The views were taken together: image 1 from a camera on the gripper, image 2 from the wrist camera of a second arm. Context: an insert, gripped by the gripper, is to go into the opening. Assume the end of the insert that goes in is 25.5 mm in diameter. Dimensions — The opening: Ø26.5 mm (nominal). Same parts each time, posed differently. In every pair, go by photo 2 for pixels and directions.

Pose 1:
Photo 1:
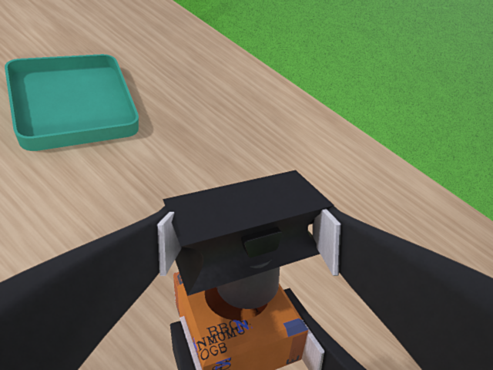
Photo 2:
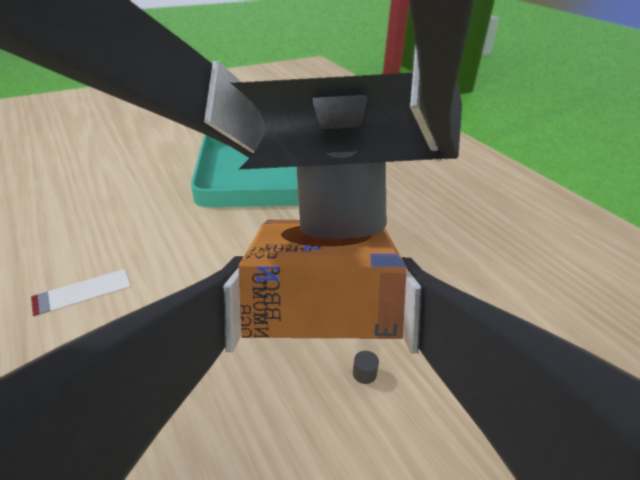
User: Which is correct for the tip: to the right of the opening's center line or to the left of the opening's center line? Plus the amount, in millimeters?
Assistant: Right, 5 mm

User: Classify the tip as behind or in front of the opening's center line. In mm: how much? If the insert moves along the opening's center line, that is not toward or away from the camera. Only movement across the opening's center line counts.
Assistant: Behind, 2 mm

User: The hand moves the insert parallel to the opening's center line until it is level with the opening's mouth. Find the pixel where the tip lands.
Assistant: [343, 233]

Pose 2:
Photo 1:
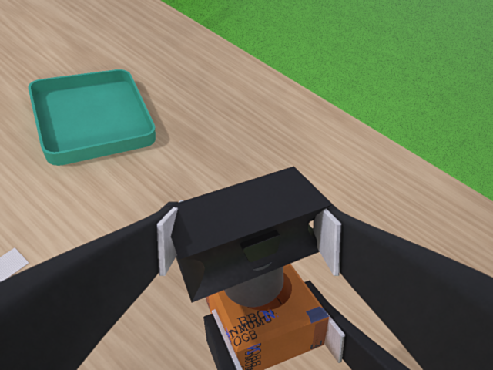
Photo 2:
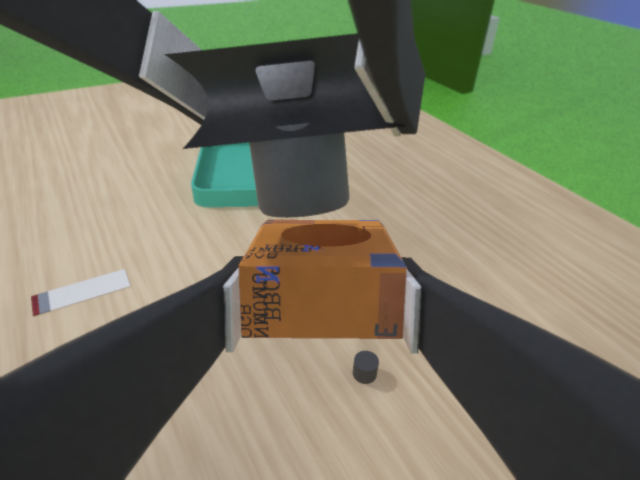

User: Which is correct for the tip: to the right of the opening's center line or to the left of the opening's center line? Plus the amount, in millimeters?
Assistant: Left, 6 mm

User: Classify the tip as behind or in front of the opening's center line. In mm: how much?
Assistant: In front, 4 mm

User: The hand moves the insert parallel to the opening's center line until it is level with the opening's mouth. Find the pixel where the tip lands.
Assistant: [304, 237]

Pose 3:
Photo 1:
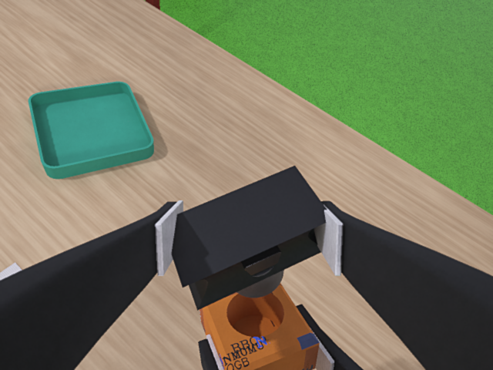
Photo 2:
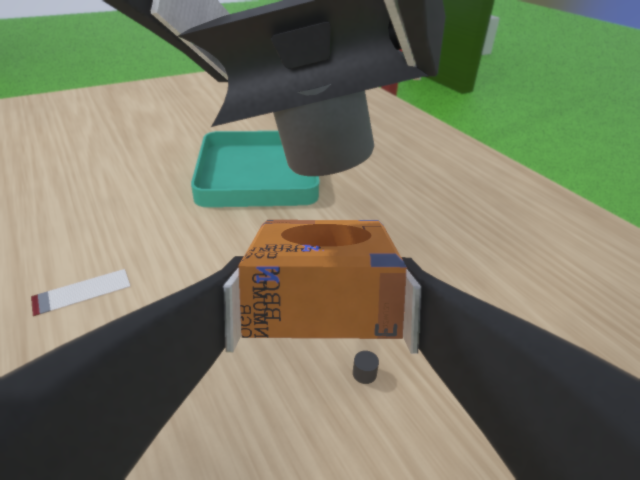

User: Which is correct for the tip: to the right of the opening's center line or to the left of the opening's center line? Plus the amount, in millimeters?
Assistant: Right, 1 mm

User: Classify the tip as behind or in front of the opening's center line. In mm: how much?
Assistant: Behind, 4 mm

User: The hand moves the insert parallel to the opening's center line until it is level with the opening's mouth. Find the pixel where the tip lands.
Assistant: [330, 230]
